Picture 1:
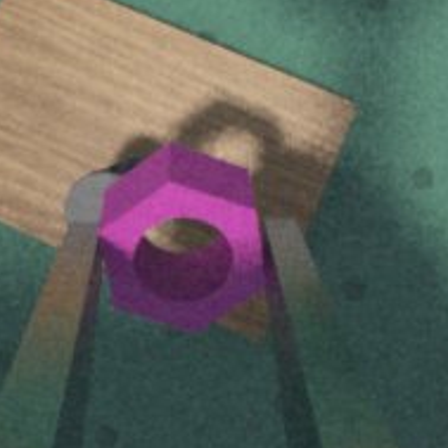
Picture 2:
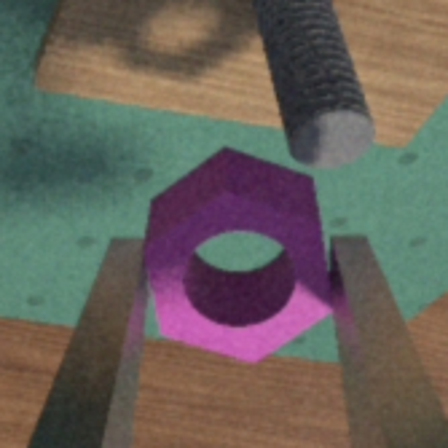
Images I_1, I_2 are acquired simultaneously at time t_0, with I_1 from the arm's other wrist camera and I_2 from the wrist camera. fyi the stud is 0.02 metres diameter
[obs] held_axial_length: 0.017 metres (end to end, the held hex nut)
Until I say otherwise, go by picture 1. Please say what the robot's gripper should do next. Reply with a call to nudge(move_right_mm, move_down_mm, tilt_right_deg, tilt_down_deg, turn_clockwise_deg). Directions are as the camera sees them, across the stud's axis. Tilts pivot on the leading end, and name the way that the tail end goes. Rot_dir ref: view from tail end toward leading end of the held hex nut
nudge(-23.0, 2.0, -8, -25, 0)
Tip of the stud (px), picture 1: [100, 211]
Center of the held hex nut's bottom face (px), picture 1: [182, 213]
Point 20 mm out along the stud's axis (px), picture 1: [78, 223]
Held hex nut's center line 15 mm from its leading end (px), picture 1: [183, 254]
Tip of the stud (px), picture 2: [332, 142]
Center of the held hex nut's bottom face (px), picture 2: [238, 227]
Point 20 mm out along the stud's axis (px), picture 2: [355, 221]
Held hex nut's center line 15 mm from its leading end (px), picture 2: [239, 273]
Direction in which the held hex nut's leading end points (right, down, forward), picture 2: [-0.04, -0.31, 0.95]
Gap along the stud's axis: 16.4 mm
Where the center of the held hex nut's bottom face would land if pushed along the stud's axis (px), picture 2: [227, 161]
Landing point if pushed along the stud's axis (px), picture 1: [191, 204]
